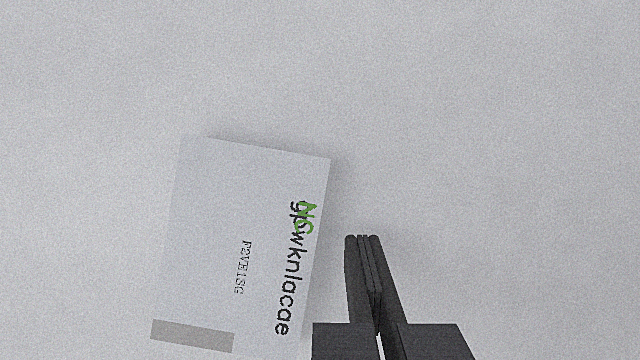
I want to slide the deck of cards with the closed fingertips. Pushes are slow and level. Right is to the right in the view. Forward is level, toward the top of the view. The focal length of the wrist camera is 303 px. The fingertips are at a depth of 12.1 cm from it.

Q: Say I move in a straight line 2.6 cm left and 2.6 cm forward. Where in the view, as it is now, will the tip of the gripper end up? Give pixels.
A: (295, 189)

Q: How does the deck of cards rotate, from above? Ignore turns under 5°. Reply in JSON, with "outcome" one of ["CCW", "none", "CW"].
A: {"outcome": "CCW"}

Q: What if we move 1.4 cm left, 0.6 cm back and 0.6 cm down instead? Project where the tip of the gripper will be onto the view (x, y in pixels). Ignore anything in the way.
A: (326, 264)

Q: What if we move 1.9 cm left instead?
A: (313, 253)
